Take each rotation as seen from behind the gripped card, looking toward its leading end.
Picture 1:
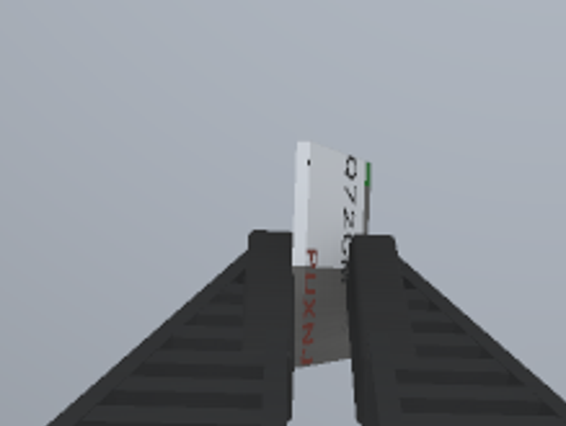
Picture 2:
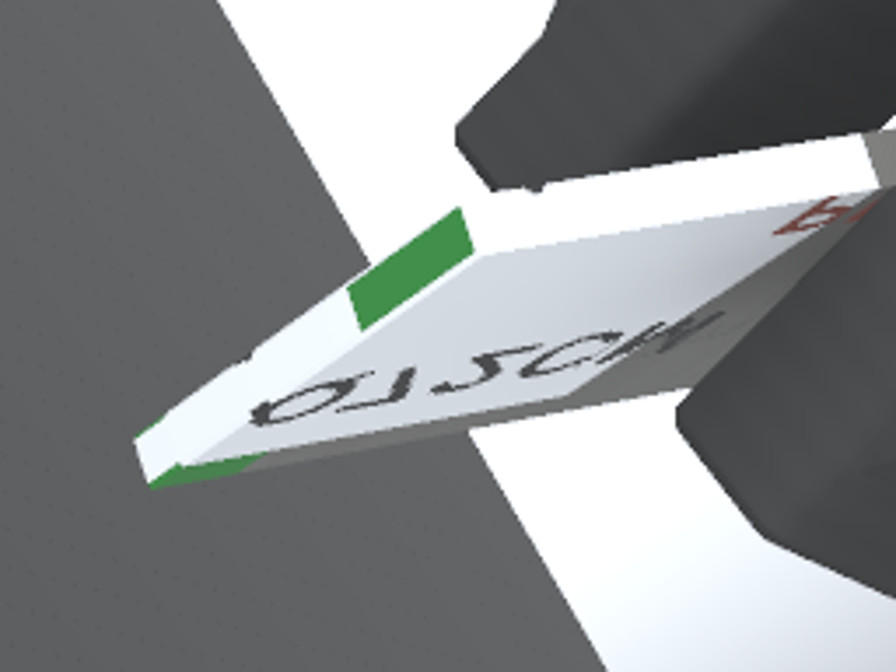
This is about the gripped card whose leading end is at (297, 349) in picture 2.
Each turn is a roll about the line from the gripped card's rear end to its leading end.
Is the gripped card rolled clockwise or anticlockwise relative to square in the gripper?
anticlockwise
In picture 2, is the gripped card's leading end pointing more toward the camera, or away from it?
toward
